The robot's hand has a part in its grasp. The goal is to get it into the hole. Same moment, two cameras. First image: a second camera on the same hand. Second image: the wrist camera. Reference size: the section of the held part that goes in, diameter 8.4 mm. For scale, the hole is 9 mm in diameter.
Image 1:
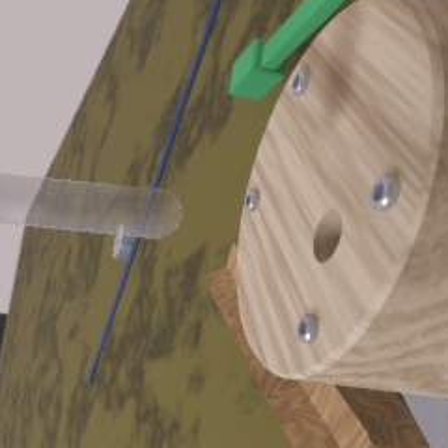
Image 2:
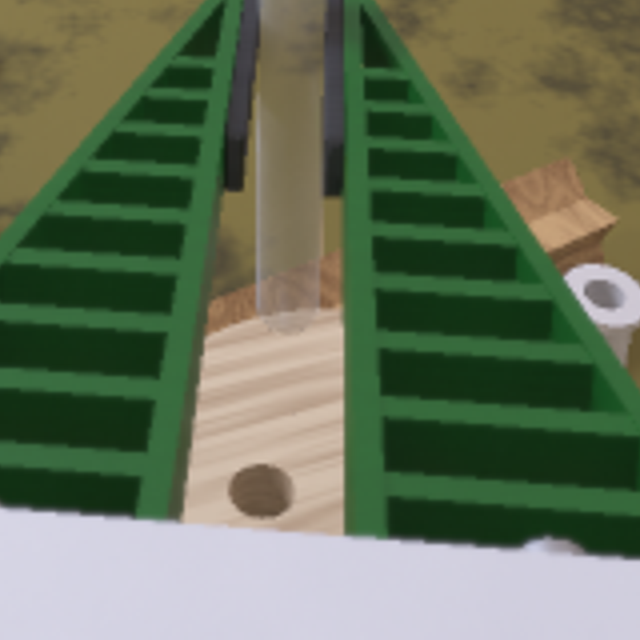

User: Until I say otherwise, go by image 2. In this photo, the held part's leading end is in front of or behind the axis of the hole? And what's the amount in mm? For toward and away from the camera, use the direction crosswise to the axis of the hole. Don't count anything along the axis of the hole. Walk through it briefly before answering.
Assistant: Image 2: leading end at (287, 327), hole at (262, 491)
Image 1: leading end at (180, 216), hole at (327, 235)
Let g be the gap along the axis, d the offset away from image 2's camera, and s the offset to the right in image 2
s ≈ 2.7 mm
In image 2 it looks 18.7 mm out along the axis: 0.72 g + 0.7 d - 0.01 s = 18.7
In image 1 it looks -0.5 mm across the axis (down is positive): 0.61 d - 0.79 s = -0.5
Solving: g = 23.4 mm, d = 2.7 mm
Answer: 2.7 mm behind

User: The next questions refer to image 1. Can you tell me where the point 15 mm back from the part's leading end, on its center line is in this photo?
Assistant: (94, 207)

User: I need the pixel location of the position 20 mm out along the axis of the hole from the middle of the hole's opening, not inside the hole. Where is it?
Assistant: (206, 222)

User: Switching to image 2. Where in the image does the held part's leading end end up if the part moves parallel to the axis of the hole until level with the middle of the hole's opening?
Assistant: (282, 476)

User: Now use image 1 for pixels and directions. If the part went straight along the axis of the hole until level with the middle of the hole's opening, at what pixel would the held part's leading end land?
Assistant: (317, 231)
